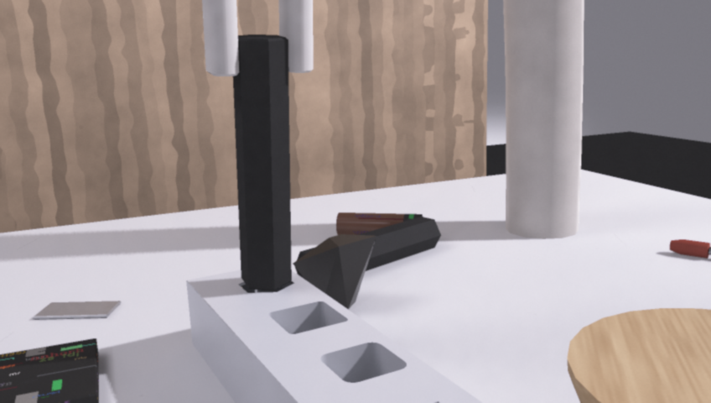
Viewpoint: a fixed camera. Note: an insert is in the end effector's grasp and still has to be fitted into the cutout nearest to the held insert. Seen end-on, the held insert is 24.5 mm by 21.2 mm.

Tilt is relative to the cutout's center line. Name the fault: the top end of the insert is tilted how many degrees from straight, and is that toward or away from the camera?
6.2 degrees toward the camera

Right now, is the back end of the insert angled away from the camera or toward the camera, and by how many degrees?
Toward the camera, 6.2 degrees

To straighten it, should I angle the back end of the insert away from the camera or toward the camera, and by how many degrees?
Away from the camera, 6.2 degrees

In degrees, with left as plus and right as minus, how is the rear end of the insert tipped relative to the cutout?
-2.1°

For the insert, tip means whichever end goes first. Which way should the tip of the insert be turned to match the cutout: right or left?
Right
